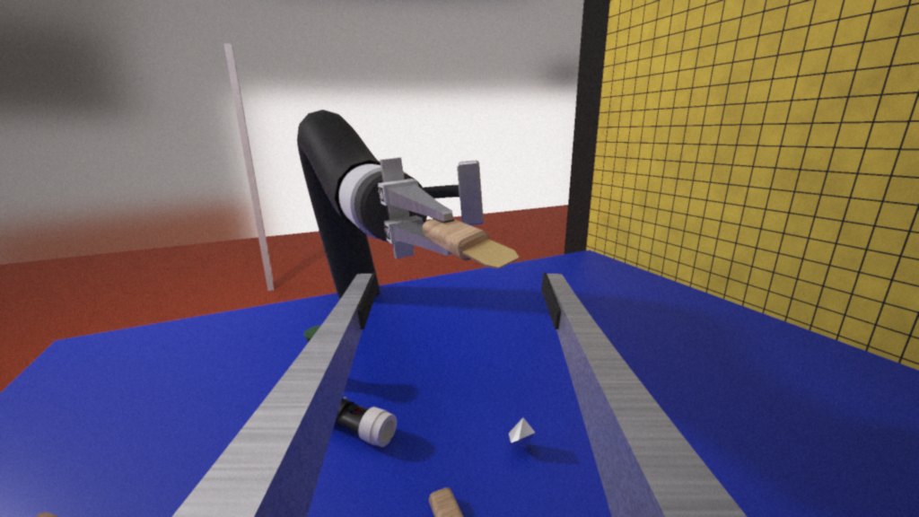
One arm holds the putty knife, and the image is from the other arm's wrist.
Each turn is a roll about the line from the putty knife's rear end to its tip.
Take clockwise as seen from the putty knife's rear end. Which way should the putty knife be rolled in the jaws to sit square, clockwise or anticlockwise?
Anticlockwise
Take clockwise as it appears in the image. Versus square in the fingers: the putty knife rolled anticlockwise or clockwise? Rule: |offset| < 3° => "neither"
Anticlockwise
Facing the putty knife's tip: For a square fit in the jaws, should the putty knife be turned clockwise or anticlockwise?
Clockwise
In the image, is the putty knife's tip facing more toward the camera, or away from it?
Toward
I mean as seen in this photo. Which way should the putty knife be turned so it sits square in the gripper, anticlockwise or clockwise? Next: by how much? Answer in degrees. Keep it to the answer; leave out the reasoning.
Clockwise, 13°
